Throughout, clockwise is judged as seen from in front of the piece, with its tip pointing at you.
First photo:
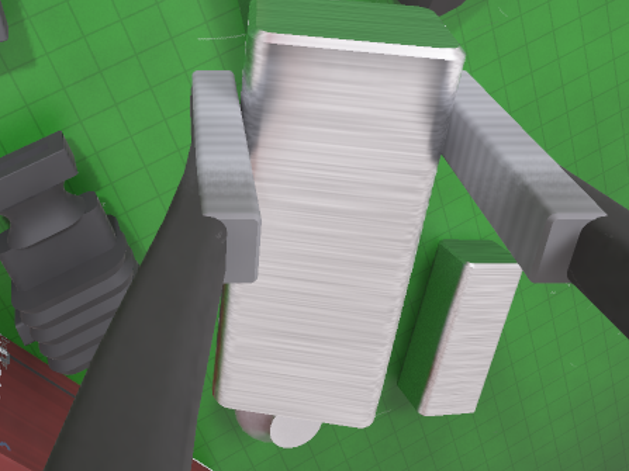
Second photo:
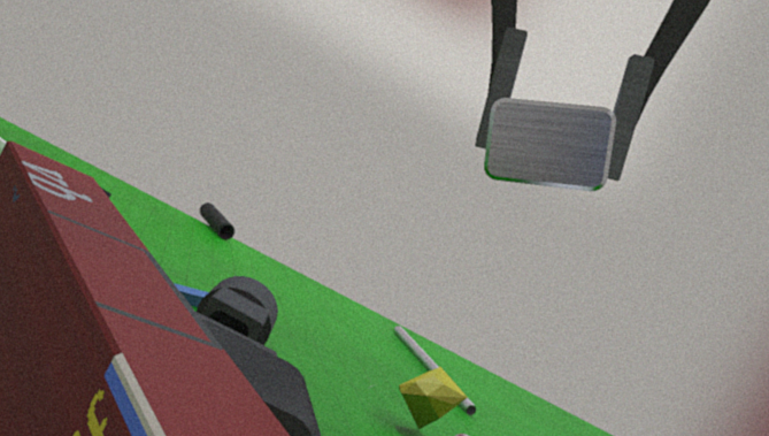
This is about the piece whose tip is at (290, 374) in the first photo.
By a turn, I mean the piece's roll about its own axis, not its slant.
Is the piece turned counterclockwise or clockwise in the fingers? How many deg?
Counterclockwise, 7°
